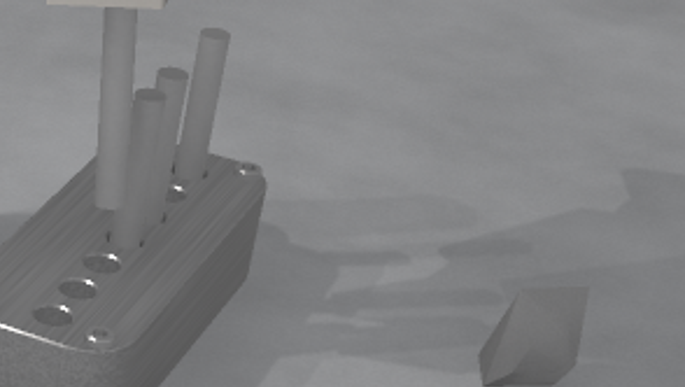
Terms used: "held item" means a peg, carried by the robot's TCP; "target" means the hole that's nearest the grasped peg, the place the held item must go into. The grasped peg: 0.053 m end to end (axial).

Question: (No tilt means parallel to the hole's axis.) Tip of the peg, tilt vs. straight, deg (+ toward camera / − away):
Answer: 8°

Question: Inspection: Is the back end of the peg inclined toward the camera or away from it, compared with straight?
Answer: The back end is inclined 8° away from the camera.

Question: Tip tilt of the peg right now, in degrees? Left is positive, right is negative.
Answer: -6°

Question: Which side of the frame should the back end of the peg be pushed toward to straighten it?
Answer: Right

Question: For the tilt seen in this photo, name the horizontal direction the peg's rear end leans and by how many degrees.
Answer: Left, 6°
